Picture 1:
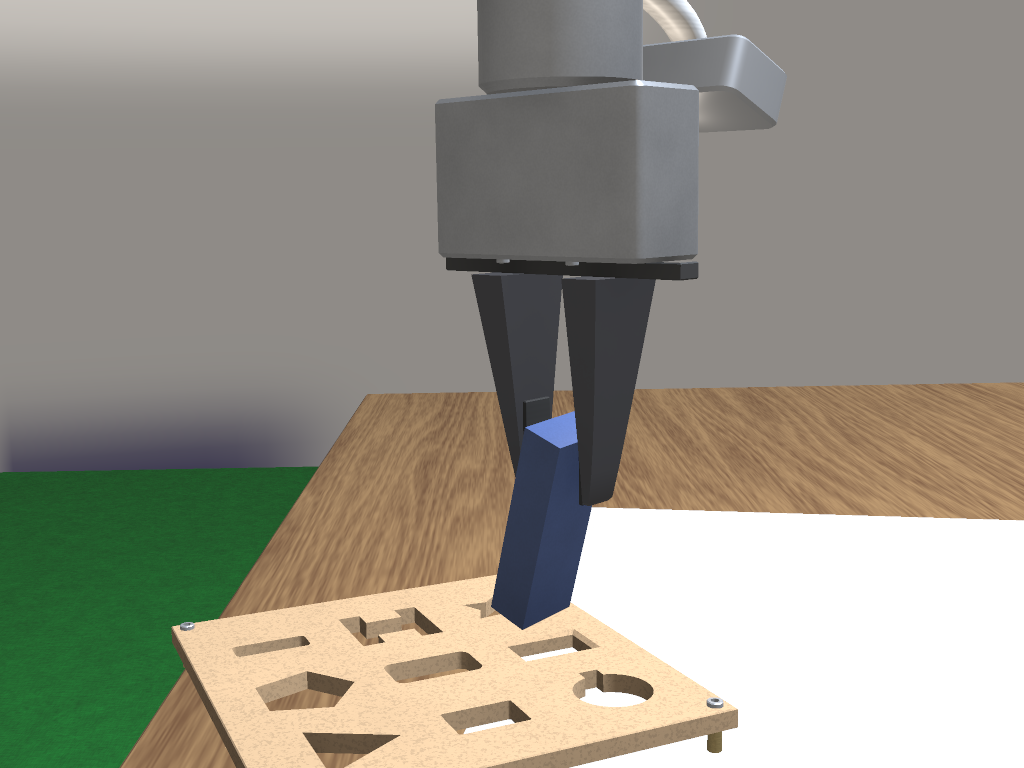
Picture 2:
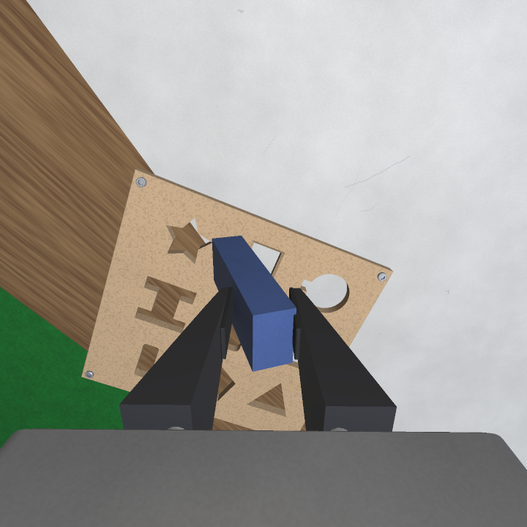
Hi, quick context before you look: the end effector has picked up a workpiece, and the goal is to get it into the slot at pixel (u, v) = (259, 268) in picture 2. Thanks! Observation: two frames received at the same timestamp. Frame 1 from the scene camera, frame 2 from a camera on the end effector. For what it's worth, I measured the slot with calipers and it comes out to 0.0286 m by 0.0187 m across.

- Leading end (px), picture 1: [530, 606]
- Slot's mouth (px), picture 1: [550, 644]
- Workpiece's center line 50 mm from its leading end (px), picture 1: [552, 501]
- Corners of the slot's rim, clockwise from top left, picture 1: [507, 642], [572, 630], [594, 646], [528, 659]
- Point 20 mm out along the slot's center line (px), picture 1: [550, 594]
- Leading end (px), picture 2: [227, 258]
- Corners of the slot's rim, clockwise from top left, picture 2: [254, 243], [281, 253], [264, 291], [238, 282]
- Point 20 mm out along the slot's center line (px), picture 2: [259, 281]
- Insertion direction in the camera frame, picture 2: [0.00, -0.36, 0.93]
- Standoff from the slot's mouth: 8.2 mm
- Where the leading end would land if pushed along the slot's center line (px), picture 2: [228, 253]
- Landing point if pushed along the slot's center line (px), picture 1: [530, 626]
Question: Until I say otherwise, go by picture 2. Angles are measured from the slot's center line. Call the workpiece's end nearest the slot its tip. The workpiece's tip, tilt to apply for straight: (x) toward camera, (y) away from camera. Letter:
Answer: y
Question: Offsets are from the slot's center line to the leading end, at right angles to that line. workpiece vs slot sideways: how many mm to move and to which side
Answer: 20.7 mm, right
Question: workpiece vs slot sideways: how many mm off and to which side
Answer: 20.7 mm, left
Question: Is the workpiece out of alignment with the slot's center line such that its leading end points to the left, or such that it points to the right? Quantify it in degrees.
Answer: Left, 19 degrees
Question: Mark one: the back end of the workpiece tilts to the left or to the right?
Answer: right
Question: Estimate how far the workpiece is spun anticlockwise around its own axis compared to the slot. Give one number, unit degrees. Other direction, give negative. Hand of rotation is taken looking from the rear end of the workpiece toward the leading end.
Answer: 22
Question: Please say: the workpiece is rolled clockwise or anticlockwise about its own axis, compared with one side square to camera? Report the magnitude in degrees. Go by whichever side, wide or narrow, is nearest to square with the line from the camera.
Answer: Clockwise, 25 degrees
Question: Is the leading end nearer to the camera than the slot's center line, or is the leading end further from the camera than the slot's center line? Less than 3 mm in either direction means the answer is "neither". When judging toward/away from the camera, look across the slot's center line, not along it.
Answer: Nearer
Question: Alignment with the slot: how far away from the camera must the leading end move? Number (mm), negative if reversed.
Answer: 6.4
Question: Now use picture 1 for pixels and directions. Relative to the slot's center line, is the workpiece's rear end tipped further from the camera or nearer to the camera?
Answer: Nearer
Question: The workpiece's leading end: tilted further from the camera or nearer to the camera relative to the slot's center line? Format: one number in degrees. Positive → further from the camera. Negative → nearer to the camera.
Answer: 16
